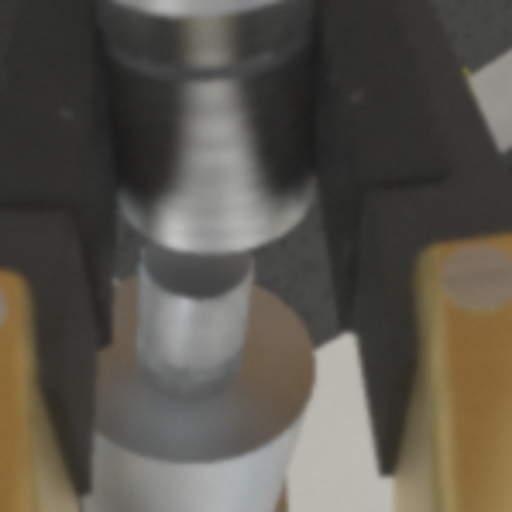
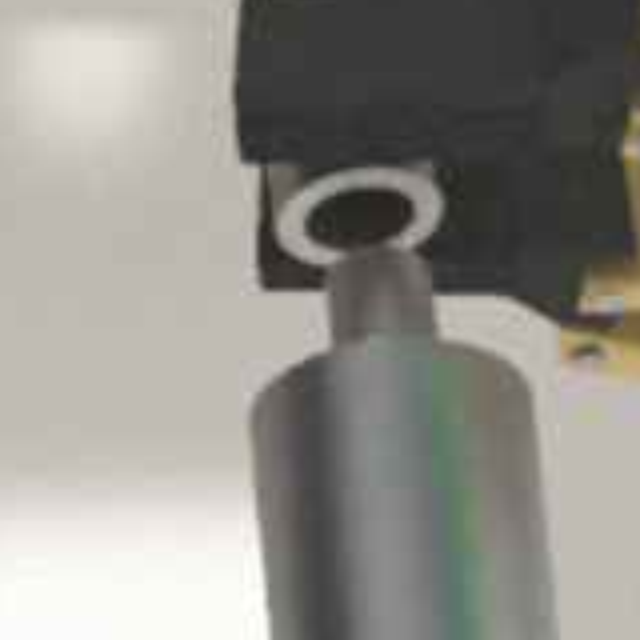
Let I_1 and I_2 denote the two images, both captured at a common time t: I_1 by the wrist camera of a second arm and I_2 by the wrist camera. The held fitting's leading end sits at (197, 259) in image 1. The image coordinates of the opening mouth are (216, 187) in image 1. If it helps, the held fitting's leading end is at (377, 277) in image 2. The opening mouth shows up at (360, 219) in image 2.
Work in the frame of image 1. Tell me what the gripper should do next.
Swing the held fitting's rear end 6 degrees right and 5 degrees towards the camera, pivoting on its leading end. Shift the held fitting 2.1 mm right. Then guide it straight in.
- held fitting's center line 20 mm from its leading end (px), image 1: (187, 379)
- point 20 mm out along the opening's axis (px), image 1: (224, 335)
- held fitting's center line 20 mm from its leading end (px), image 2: (395, 455)
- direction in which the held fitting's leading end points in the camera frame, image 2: [-0.09, -0.89, 0.44]
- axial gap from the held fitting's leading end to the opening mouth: 8.5 mm
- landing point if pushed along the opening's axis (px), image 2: (363, 207)
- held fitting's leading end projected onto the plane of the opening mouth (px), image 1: (192, 191)
